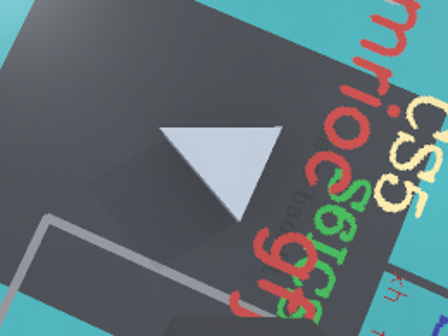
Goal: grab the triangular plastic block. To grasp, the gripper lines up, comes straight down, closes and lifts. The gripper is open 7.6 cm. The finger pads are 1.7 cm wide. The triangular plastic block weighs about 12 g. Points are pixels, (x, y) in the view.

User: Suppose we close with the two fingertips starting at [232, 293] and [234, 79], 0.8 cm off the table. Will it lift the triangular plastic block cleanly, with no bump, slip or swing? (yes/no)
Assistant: yes
